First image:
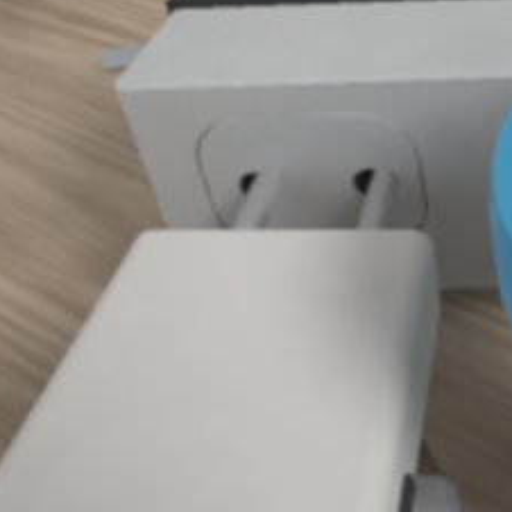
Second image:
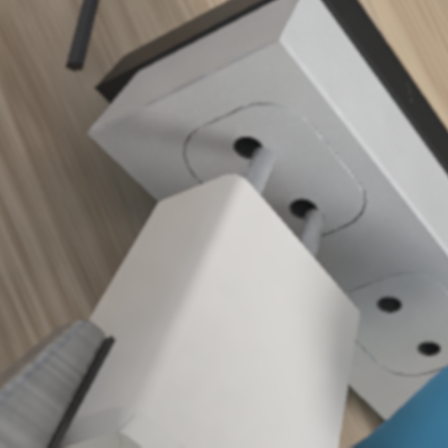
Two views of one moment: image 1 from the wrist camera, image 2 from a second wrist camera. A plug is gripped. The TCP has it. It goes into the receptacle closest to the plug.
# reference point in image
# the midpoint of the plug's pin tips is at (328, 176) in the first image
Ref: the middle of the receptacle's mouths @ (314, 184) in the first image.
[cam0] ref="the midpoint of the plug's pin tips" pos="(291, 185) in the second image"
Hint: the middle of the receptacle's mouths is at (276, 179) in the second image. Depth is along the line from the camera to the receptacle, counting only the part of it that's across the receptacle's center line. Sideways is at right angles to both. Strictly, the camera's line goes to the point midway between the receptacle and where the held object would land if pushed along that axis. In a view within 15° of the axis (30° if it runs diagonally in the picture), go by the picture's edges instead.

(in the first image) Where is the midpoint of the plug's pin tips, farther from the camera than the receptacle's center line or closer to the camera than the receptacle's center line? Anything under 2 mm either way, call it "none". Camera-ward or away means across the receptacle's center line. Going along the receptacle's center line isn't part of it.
closer

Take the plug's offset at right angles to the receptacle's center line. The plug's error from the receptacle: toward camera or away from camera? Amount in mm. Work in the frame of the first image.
Toward camera, 2.8 mm.

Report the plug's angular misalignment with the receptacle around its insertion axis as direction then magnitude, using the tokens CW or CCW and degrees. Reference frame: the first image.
CW 2

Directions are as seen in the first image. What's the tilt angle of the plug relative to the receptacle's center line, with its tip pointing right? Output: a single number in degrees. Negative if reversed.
0

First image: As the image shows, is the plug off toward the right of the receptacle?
Yes

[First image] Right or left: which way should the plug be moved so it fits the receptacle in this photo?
left
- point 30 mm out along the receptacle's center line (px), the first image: (252, 347)
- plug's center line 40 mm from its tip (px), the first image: (242, 414)
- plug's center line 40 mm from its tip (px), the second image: (226, 373)
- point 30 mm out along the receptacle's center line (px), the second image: (228, 307)
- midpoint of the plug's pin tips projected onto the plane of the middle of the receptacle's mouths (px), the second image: (291, 185)
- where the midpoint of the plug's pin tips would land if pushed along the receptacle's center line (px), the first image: (329, 175)
